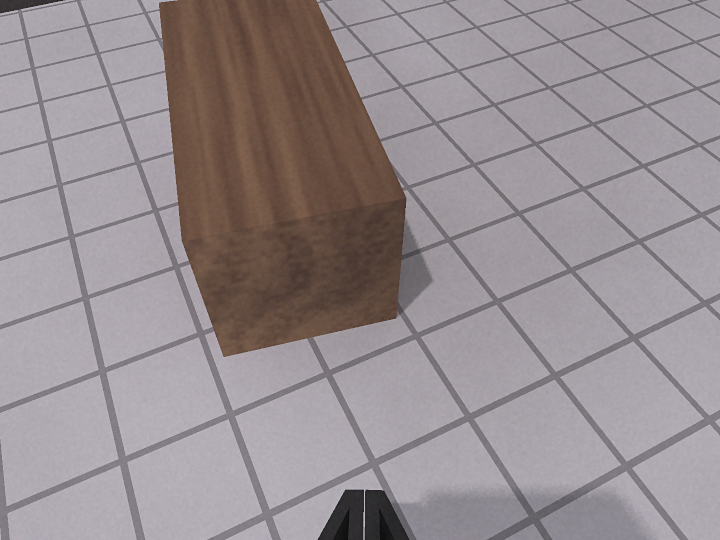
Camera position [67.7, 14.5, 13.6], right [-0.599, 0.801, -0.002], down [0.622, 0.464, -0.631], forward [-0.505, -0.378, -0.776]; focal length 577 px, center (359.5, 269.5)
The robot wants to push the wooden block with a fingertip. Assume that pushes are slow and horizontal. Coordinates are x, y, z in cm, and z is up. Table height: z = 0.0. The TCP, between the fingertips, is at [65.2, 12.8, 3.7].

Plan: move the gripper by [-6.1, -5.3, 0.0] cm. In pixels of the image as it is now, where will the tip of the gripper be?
[340, 176]

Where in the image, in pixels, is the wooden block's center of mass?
[270, 151]

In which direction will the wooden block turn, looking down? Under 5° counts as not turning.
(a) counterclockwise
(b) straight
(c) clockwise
a

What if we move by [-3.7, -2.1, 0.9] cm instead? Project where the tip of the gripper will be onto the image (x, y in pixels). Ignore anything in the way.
[388, 272]

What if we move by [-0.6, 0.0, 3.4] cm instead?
[392, 380]

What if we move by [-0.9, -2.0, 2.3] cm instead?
[293, 331]

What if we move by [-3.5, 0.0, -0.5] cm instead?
[467, 367]

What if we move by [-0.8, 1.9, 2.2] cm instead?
[521, 487]
